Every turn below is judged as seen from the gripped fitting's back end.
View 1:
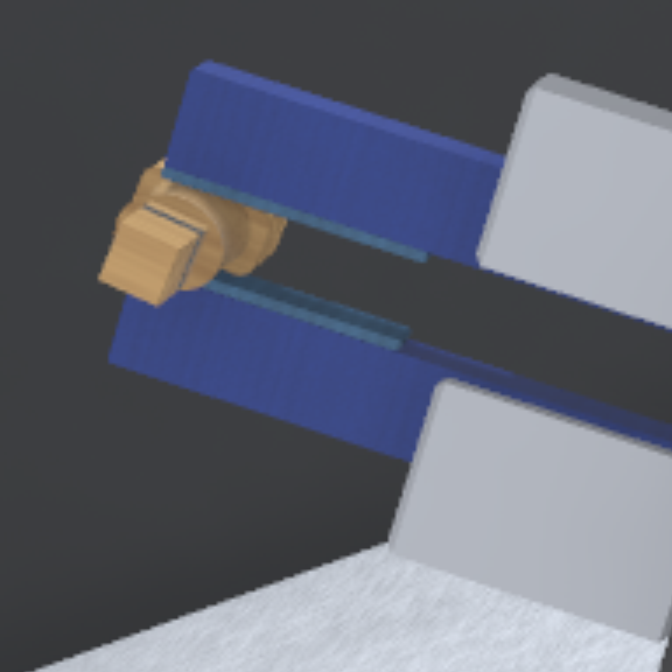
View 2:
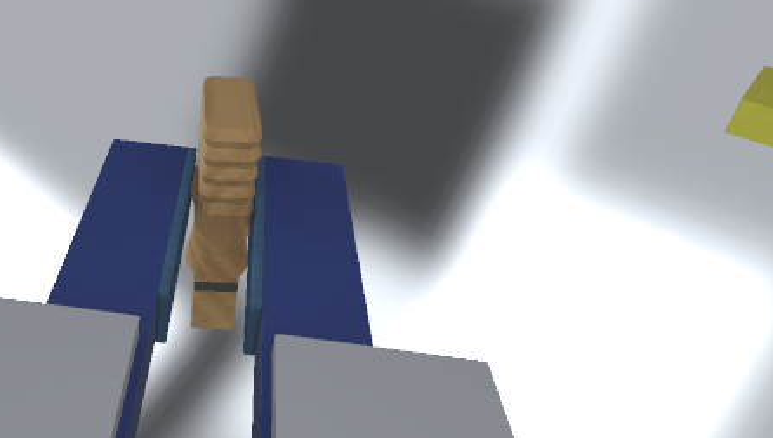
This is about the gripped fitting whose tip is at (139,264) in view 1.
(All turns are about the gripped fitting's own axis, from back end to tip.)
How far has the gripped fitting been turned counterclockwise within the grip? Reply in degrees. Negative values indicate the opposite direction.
6
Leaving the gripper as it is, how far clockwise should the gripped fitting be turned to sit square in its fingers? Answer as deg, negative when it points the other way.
6
